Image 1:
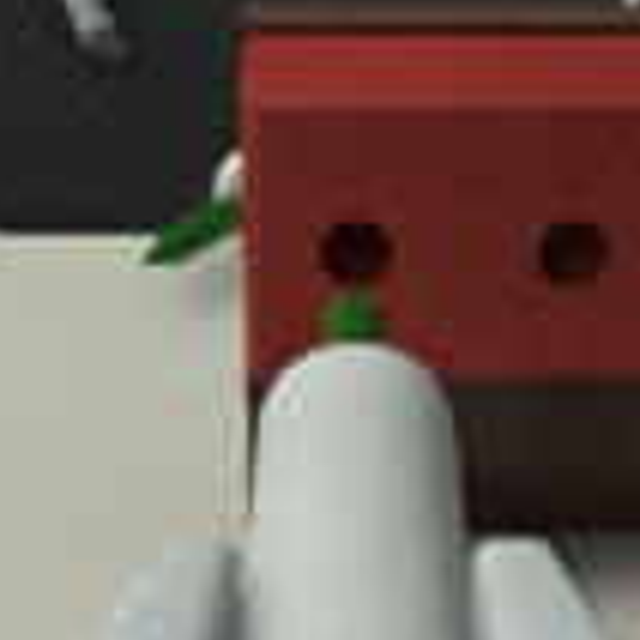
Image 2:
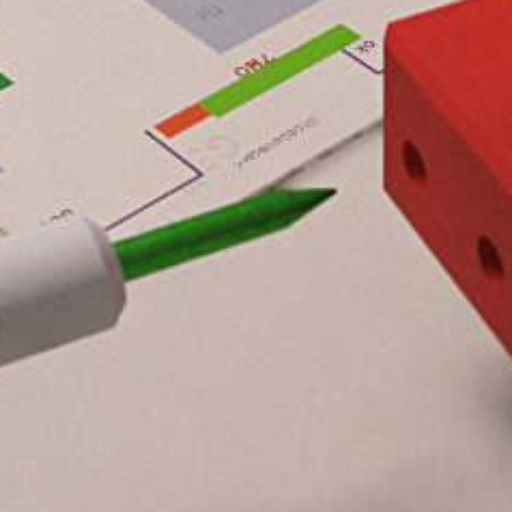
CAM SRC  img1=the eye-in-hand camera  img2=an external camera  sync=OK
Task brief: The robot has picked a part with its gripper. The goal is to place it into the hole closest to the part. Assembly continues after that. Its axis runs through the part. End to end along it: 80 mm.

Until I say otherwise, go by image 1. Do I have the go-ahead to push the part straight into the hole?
Yes. It's lined up and straight, so slide it straight in.
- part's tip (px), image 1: [356, 291]
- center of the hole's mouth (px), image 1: [356, 254]
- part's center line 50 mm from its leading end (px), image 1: [356, 566]
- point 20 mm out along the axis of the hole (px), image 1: [356, 337]
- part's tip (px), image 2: [336, 190]
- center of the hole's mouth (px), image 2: [414, 165]
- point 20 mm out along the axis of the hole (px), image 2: [257, 218]
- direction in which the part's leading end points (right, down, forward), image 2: [0.91, -0.29, 0.30]
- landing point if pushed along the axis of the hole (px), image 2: [414, 164]
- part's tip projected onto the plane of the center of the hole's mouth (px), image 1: [355, 252]
